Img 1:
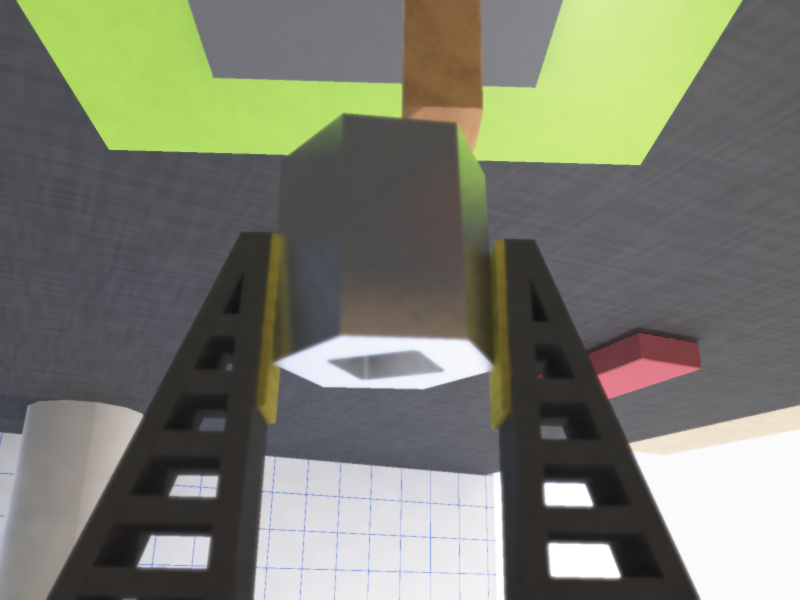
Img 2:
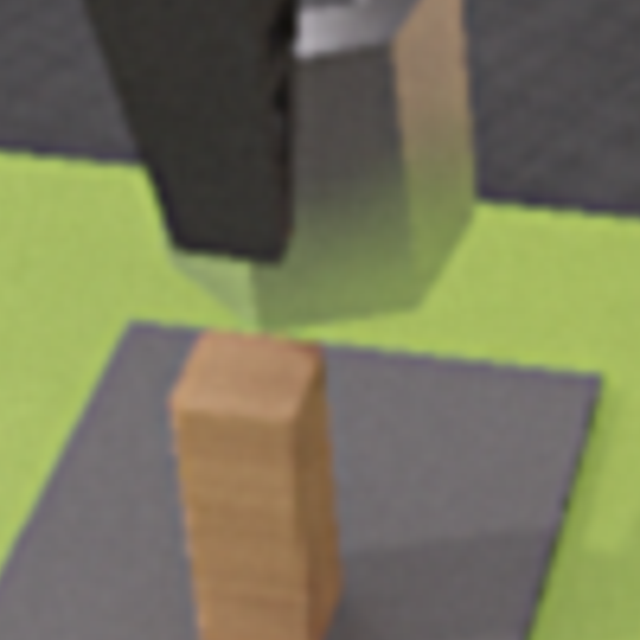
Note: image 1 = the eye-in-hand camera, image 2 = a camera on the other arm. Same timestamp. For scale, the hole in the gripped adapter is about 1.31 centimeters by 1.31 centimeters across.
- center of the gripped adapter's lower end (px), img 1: (385, 166)
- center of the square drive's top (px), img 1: (440, 130)
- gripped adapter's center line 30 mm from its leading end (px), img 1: (387, 359)
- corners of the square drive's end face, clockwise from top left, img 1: (402, 106), (484, 108), (474, 152), (400, 150)
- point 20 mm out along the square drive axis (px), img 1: (440, 240)
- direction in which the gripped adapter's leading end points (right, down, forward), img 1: [-0.02, -0.94, 0.33]
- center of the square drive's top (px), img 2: (247, 373)
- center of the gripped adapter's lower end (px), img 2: (323, 241)
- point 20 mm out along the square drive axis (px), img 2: (230, 209)
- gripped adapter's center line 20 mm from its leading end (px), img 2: (301, 73)
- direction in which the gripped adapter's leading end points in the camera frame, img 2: [0.07, 0.74, 0.66]
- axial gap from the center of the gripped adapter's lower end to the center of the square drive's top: 11 mm
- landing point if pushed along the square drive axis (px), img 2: (329, 326)
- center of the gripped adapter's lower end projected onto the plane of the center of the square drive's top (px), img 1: (386, 106)
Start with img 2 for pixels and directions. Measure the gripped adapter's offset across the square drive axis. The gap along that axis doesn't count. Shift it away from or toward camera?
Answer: Toward
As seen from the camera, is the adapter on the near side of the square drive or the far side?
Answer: far
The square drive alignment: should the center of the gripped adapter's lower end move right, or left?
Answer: left
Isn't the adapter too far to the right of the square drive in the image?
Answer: Yes
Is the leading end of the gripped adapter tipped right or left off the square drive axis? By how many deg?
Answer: right, 2.2°
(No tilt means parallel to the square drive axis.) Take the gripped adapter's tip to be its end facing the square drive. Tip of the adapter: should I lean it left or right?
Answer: Left.
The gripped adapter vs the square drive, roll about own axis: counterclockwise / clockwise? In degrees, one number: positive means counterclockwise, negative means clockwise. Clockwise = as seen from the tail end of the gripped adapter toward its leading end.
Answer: 21.6
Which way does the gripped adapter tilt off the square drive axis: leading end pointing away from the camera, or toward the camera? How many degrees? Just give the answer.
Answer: away, 1.5°
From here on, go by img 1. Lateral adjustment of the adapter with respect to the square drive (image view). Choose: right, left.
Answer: Right
